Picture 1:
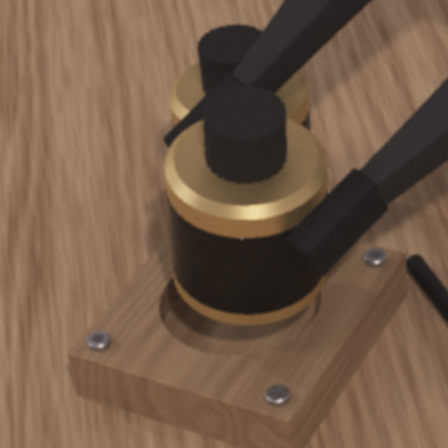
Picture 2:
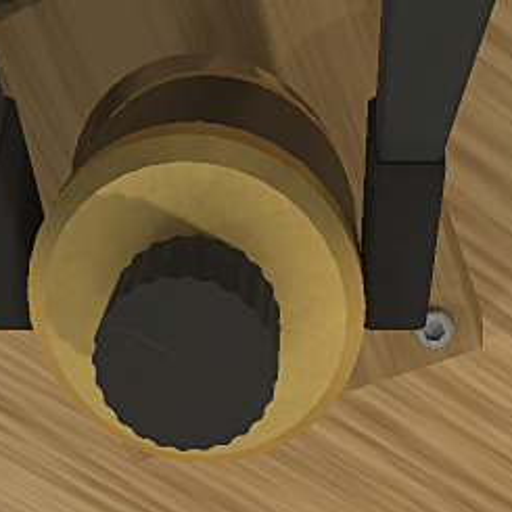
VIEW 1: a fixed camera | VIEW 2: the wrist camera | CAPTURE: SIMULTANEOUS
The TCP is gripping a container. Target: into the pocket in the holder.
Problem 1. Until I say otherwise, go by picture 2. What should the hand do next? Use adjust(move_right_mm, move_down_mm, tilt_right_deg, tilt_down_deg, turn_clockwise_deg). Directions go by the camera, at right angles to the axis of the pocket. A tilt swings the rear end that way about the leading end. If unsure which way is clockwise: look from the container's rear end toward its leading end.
adjust(-2.9, 1.5, -6, 0, 0)
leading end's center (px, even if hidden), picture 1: (249, 276)
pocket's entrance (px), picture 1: (240, 300)
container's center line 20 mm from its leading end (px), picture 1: (247, 211)
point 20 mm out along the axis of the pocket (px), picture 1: (231, 233)
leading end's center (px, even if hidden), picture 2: (218, 216)
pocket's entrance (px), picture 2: (208, 210)
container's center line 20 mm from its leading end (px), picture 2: (207, 268)
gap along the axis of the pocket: 8 mm
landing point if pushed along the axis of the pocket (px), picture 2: (229, 199)
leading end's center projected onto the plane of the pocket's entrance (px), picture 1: (252, 302)
